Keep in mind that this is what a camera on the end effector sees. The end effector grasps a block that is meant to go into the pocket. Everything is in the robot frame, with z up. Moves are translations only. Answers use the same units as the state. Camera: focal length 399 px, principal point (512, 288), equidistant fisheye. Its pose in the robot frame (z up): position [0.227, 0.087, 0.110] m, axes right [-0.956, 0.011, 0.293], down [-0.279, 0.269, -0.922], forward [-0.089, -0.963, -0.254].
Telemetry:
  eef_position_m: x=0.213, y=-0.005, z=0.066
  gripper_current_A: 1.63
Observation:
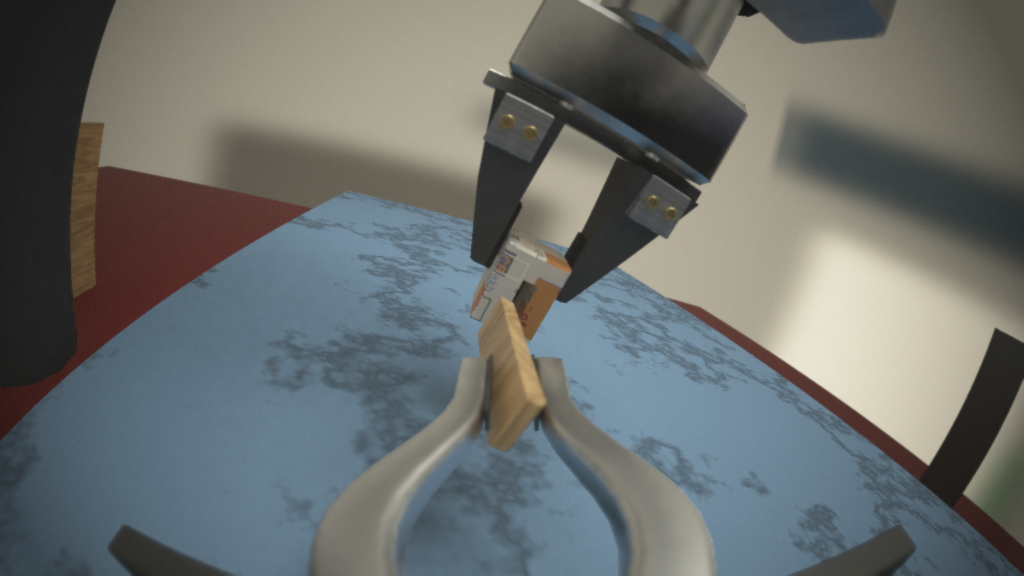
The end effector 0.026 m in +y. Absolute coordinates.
x=0.213, y=0.021, z=0.066
